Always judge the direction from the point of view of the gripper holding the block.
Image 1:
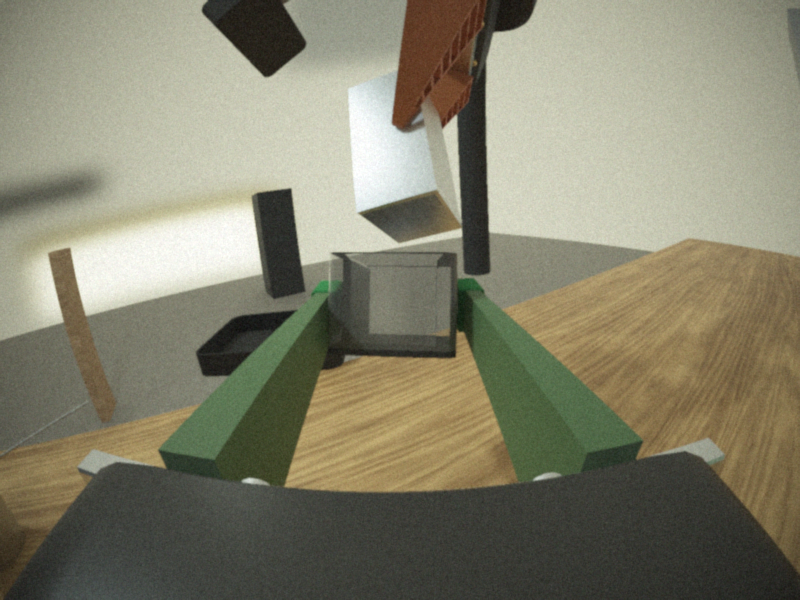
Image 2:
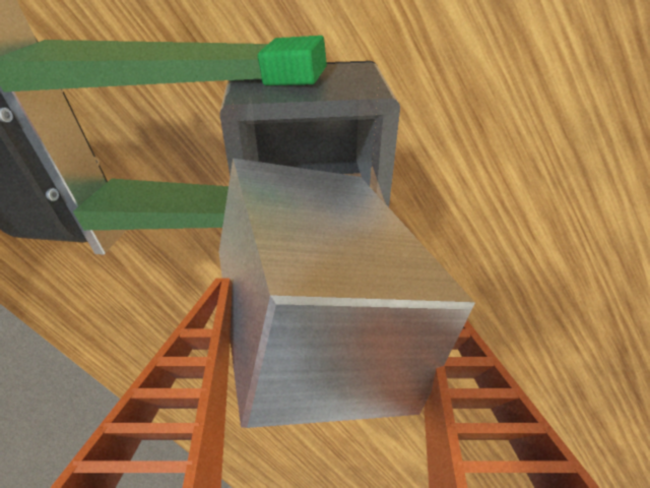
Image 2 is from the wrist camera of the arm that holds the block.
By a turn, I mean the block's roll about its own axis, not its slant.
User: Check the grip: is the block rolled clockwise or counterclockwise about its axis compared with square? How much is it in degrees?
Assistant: Clockwise, 14°
